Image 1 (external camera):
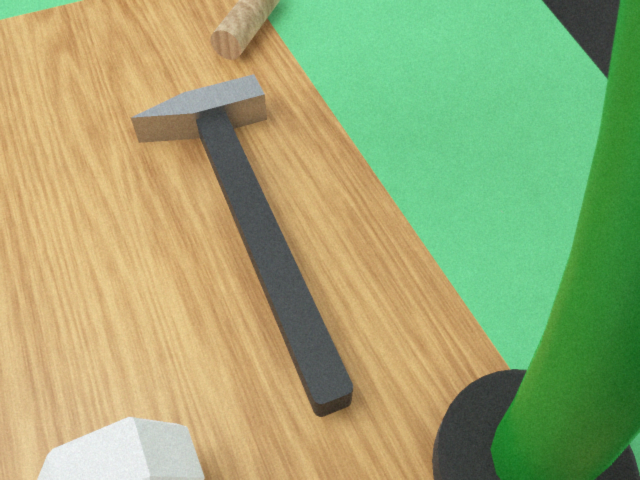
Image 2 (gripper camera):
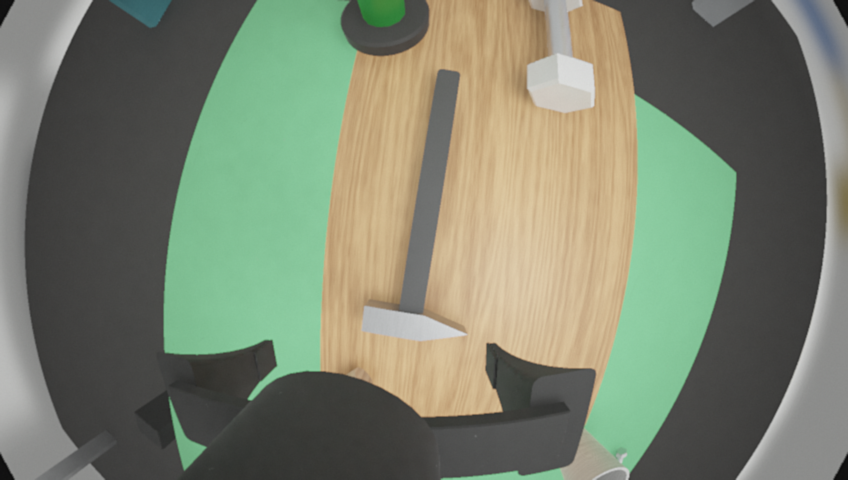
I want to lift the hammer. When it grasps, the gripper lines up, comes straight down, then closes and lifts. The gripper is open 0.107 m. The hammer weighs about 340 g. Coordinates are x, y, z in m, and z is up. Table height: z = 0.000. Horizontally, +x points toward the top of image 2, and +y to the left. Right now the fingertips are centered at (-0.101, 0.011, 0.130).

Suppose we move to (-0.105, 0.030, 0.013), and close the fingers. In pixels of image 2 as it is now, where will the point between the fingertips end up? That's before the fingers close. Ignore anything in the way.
(374, 303)

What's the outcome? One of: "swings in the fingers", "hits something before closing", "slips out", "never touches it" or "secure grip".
secure grip
